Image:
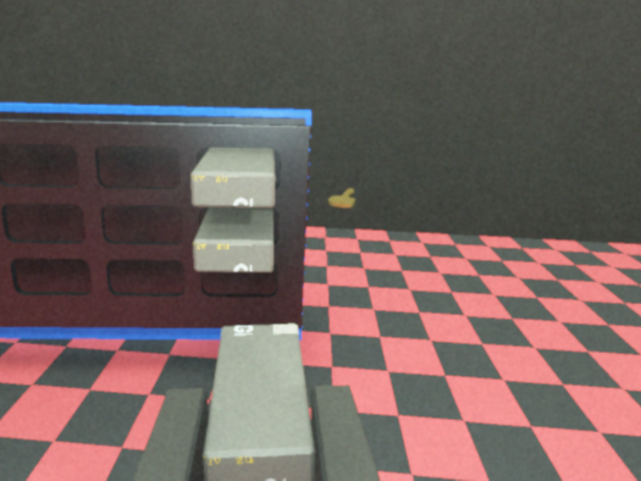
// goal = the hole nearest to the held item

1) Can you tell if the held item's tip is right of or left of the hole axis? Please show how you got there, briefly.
Tip at (260, 338), hole at (239, 279)
Gap along the axis ≈ 25.6 mm
Pushed straight in, it lands at (261, 296)
Its miss has a component of 23.7 px right
Scale that way ≈ 2.6 px/mm
Offset = 23.7 / 2.6 = 9.1 mm
=> Right
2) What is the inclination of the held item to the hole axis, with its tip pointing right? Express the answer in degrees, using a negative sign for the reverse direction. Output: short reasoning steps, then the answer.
Tip at (260, 338)
30 mm back along its center line: (259, 409)
If it were straight, that would be at (257, 409)
The difference has a component of 2.3 px right
At about 3.82 px/mm, that's 2.3 / 3.82 = 0.6 mm
Its tail end leans asin(0.6 / 30) = 1° that way, so its tip points left
=> -1
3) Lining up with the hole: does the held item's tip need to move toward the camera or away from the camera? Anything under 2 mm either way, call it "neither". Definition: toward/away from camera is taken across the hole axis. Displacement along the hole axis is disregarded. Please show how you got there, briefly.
Tip at (260, 338), hole at (239, 279)
Gap along the axis ≈ 25.6 mm
Pushed straight in, it lands at (261, 296)
Its miss has a component of 16.0 px away from the camera
Scale that way ≈ 2.32 px/mm
Offset = 16.0 / 2.32 = 6.9 mm
=> Toward
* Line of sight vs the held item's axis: 36°
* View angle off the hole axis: 29°
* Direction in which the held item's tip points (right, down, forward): [-0.04, -0.28, 0.96]
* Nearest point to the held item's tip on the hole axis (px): (233, 317)
